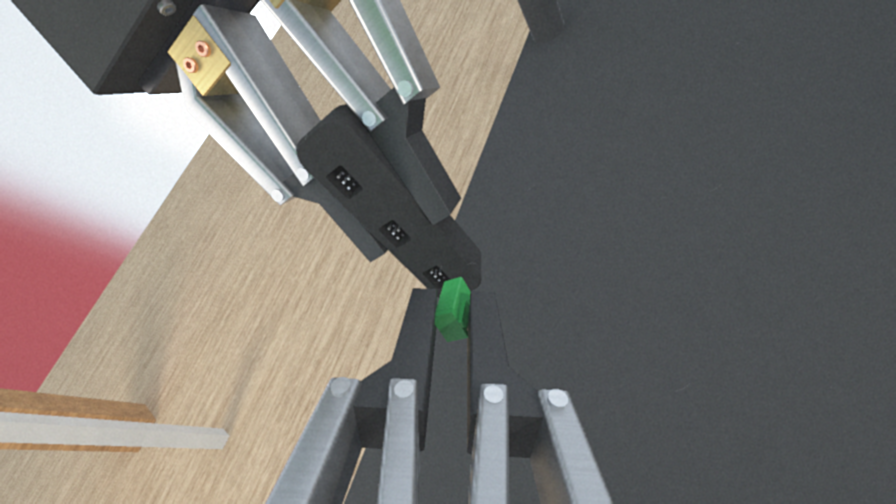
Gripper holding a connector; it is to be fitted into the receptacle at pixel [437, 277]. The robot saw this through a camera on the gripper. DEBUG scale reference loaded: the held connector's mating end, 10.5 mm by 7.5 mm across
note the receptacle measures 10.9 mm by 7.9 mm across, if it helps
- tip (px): [458, 289]
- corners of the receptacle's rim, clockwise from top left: [421, 273], [436, 264], [453, 282], [438, 289]
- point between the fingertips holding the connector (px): [452, 311]
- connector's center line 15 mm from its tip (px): [451, 318]
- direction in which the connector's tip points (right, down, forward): [0.18, -0.56, 0.81]
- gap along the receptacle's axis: 10.9 mm
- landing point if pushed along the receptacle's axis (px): [460, 270]
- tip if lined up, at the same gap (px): [434, 296]
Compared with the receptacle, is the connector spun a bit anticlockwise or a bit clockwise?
clockwise
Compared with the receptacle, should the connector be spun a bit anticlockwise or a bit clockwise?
anticlockwise
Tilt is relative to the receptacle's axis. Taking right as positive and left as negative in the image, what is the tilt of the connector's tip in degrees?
6.0°
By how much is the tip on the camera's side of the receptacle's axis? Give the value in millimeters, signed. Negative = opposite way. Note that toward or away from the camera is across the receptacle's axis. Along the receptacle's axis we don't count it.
5.5
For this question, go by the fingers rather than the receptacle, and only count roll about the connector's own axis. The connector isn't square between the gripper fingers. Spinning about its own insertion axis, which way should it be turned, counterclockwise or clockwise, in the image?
clockwise
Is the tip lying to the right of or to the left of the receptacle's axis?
right
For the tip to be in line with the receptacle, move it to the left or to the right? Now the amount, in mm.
left, 8.8 mm
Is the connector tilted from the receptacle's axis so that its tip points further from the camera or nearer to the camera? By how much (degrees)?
further, 2.5 degrees
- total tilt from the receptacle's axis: 6.6 degrees
